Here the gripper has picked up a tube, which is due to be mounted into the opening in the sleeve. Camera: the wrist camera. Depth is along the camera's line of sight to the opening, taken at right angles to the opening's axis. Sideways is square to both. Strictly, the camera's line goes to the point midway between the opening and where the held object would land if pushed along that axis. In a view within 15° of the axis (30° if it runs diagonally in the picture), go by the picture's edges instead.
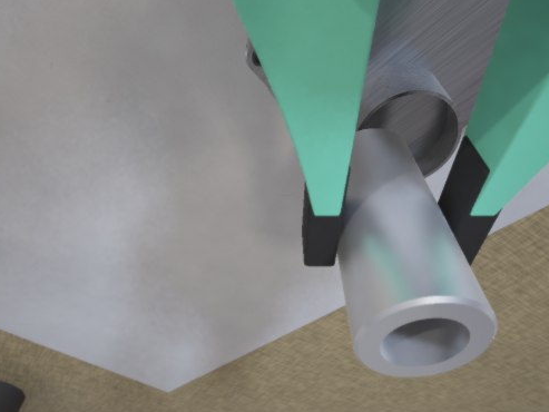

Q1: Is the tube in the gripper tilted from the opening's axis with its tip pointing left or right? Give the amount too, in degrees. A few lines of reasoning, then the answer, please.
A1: Tip at x=366, y=169
50 mm back along its center line: x=399, y=267
If it were straight, that would be at x=396, y=273
The difference has a component of 4.4 px right
At about 3.83 px/mm, that's 4.4 / 3.83 = 1.1 mm
Its rear end leans asin(1.1 / 50) = 1° that way, so its tip points left
=> Left, 1°

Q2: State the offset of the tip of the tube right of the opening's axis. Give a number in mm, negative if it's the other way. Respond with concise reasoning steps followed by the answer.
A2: Tip at x=366, y=169, opening at x=406, y=142
Gap along the axis ≈ 7.6 mm
Pushed straight in, it lands at x=363, y=157
Its miss has a component of 45.4 px left
Scale that way ≈ 2.87 px/mm
Offset = 45.4 / 2.87 = 15.8 mm
=> -15.8

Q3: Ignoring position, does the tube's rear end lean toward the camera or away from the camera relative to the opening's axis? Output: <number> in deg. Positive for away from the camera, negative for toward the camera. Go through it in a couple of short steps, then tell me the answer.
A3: If it were straight, the tube would be seen about 36° from end-on
It's seen about 34° from end-on
Its rear end leans 36 - 34 = 2° toward the camera, so its tip points away from the camera
=> -2

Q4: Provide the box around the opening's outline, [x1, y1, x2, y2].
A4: [356, 94, 458, 183]

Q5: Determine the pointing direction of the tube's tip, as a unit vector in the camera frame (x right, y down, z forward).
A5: [0.00, -0.69, 0.72]

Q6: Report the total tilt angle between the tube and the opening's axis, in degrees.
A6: 3°
